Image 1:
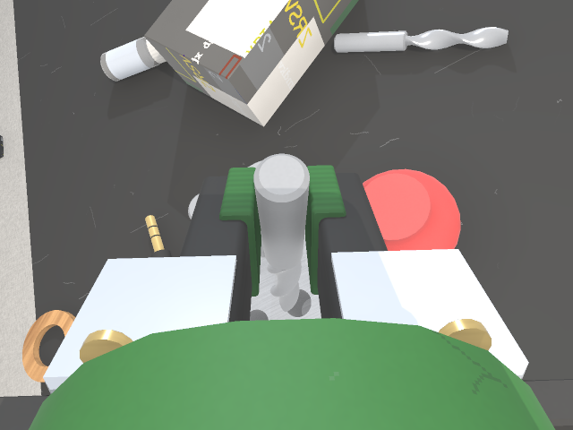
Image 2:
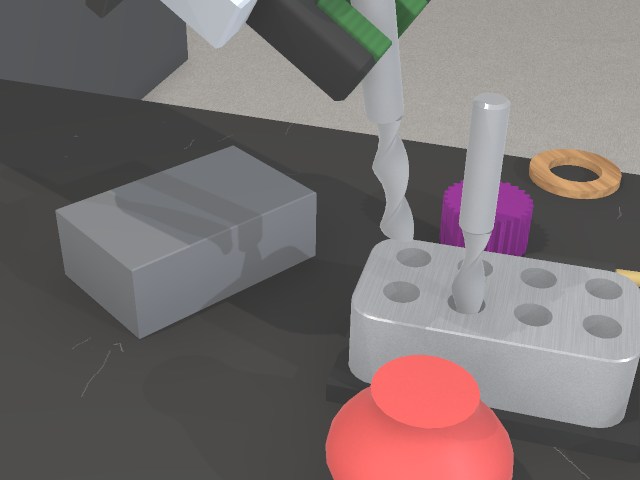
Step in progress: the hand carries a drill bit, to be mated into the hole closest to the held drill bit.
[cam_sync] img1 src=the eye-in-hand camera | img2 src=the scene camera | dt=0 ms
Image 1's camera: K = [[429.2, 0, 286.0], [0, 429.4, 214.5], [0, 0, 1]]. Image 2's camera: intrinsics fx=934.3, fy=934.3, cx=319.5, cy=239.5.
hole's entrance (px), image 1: (298, 303)
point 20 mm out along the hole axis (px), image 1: (283, 296)
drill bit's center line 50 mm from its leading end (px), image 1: (283, 259)
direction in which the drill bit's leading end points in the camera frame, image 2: [0.13, 0.63, 0.77]
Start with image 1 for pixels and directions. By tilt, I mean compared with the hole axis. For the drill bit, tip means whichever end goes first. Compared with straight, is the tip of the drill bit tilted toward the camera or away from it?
The tip is tilted 16° away from the camera.
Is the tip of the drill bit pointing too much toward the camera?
No
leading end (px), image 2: (397, 234)
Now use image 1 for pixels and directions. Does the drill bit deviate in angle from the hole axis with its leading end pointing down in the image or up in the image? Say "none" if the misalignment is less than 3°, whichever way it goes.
down
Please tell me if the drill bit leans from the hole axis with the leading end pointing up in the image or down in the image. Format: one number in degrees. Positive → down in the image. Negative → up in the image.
12
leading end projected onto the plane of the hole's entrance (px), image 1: (302, 306)
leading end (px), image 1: (285, 298)
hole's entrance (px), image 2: (401, 291)
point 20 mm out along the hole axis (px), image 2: (405, 244)
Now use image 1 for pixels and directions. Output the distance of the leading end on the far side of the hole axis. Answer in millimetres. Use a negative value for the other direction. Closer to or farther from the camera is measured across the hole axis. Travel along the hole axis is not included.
-3.0
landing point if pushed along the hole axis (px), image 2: (393, 293)
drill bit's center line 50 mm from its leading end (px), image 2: (386, 129)
